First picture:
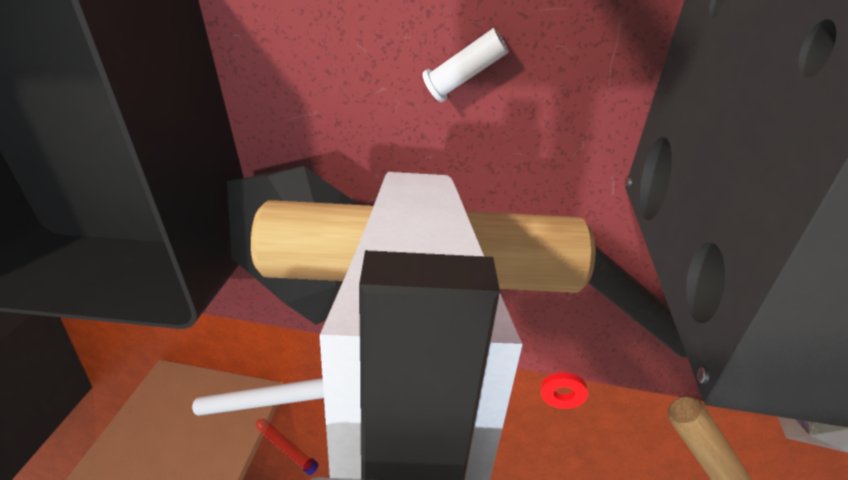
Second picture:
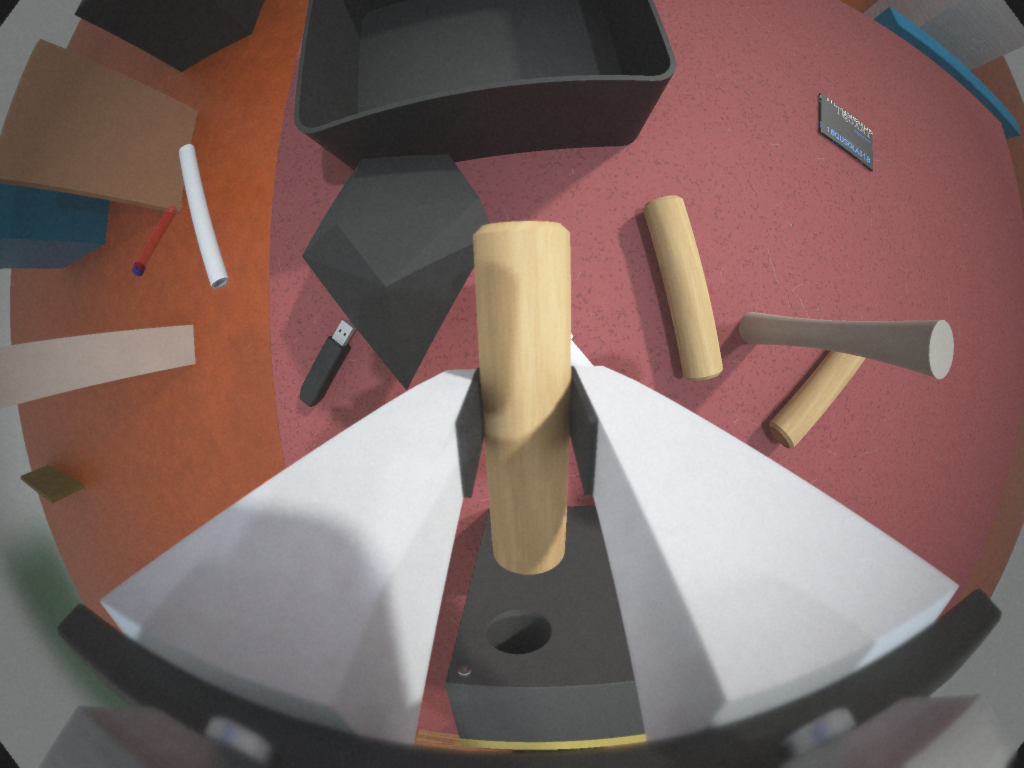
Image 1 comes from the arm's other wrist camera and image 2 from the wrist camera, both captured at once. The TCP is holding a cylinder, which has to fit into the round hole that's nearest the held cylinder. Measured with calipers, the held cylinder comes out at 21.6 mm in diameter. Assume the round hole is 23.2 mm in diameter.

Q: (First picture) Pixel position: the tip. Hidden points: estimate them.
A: (583, 255)
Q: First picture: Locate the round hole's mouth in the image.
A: (704, 282)
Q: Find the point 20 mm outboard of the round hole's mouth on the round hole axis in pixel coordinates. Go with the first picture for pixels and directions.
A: (632, 273)
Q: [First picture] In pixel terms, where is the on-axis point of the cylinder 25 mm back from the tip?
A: (497, 250)
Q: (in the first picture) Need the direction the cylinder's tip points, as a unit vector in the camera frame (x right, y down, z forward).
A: [1.00, 0.05, 0.03]
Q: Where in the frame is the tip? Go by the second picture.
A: (529, 554)
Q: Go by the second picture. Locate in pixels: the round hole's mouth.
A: (518, 630)
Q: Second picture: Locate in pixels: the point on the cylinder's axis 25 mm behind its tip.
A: (527, 487)
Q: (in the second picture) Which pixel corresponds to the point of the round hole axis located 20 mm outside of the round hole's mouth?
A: (516, 589)
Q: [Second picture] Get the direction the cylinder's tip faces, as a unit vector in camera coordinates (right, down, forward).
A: [0.03, 0.95, 0.31]
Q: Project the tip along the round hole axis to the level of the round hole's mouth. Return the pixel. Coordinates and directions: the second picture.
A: (530, 631)
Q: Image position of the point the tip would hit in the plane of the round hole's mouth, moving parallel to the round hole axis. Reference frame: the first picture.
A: (710, 271)
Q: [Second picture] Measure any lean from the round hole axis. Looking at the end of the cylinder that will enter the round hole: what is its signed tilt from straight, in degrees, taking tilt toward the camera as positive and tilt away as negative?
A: -9°
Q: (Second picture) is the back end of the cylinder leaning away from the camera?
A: no
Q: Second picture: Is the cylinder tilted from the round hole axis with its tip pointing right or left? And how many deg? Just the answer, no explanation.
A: 0 degrees
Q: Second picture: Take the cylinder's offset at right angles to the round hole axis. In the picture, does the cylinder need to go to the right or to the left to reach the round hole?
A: It needs to go to the left.
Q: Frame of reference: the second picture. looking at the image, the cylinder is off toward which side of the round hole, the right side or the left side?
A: the right side
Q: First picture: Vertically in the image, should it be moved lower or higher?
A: Lower
